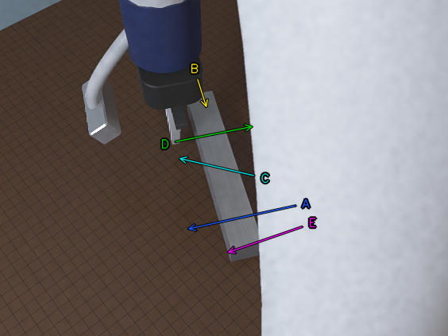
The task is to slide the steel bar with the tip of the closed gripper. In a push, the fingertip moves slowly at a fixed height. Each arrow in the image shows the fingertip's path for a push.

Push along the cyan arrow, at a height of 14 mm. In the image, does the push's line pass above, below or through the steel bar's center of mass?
Through it

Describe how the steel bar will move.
It slides along with almost no turn.
